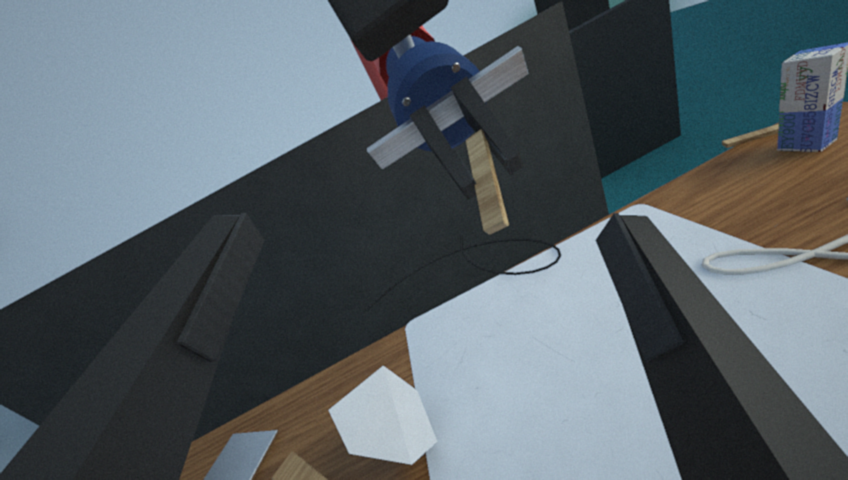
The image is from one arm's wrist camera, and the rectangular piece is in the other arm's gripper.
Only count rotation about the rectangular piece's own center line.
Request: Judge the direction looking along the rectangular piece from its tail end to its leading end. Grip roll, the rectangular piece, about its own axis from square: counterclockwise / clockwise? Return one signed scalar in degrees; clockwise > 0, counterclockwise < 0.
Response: 15

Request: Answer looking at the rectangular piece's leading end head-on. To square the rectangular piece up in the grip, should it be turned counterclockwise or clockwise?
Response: Clockwise

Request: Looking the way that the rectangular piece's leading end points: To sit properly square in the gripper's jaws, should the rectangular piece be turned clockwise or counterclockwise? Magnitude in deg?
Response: Counterclockwise, 15 degrees

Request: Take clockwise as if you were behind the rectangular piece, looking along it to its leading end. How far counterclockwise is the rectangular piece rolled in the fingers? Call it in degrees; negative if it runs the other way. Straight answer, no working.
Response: -15
